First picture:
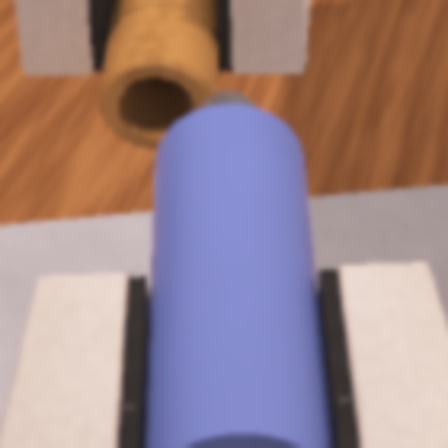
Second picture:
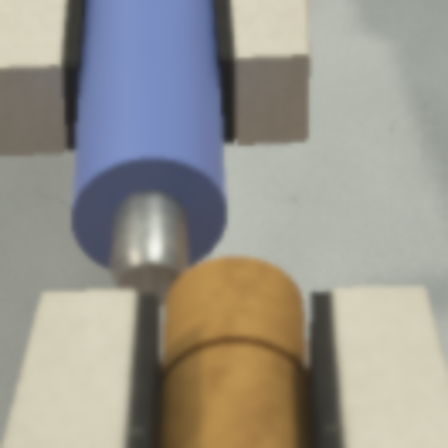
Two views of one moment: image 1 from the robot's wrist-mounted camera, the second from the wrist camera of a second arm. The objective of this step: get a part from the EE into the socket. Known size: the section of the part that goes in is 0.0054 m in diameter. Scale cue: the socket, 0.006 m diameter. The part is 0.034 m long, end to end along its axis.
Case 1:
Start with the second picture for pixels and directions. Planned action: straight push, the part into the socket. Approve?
Not yet. Swing the part's back end 3° right and 2° away from the camera, pivoting on its tip. Move the part 5.8 mm right. Then slide it straight in.

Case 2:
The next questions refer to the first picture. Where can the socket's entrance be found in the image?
(156, 108)

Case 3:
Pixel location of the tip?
(227, 112)

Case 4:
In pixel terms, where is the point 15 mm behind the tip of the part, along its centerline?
(232, 256)

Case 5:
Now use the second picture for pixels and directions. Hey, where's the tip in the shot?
(149, 285)

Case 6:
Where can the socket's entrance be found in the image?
(234, 306)

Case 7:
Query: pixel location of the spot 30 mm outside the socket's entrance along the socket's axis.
(233, 36)

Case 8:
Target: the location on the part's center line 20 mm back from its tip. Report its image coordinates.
(149, 88)

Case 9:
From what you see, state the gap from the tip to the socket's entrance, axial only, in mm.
1.2

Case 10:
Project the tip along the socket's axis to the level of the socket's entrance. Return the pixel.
(148, 299)

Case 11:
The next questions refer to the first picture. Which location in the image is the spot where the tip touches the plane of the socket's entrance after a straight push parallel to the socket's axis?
(228, 101)
